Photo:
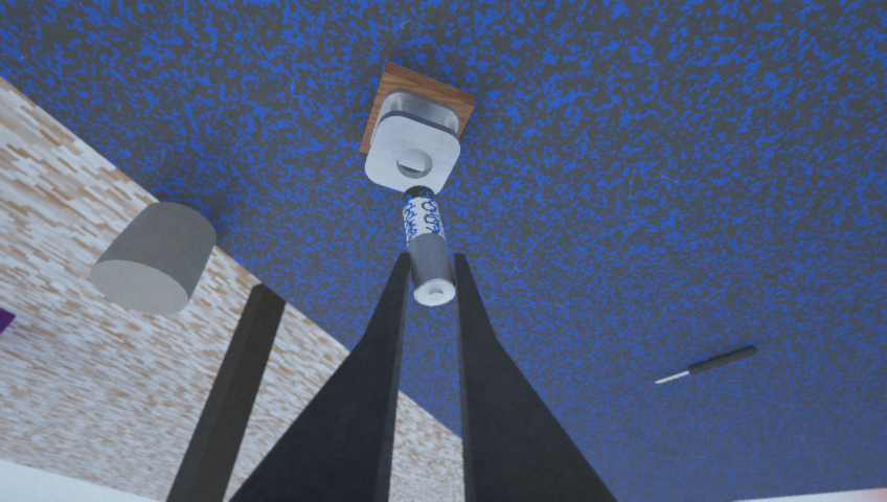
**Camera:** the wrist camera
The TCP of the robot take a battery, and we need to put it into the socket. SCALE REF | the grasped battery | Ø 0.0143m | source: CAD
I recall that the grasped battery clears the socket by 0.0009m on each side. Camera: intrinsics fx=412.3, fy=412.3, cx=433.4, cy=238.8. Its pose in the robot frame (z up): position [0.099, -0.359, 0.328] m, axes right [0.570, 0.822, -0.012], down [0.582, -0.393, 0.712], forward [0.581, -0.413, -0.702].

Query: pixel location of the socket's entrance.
(414, 164)
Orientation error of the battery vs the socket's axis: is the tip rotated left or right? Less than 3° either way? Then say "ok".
left
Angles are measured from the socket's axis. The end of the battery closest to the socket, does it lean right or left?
It leans left.
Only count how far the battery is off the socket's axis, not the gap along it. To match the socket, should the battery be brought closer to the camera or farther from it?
Closer
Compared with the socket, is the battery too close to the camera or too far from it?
Too far
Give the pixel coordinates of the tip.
(418, 198)
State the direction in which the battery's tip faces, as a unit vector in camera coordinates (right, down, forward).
[-0.14, -0.70, 0.70]
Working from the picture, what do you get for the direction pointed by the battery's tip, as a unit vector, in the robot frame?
[-0.08, -0.13, -0.99]
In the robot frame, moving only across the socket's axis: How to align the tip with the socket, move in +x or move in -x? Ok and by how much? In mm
-x, 4 mm
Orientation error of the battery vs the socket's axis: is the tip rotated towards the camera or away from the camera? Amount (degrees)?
away, 1°
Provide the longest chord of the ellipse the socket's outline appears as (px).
36 px
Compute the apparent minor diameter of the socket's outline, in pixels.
30 px
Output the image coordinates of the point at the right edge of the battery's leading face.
(435, 198)
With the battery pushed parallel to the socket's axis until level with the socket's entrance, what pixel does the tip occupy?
(419, 170)
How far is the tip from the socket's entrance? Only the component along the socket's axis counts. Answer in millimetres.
19 mm
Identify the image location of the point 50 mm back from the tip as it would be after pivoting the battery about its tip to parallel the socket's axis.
(412, 295)
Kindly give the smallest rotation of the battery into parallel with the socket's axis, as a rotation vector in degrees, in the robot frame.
[8, -5, 0]
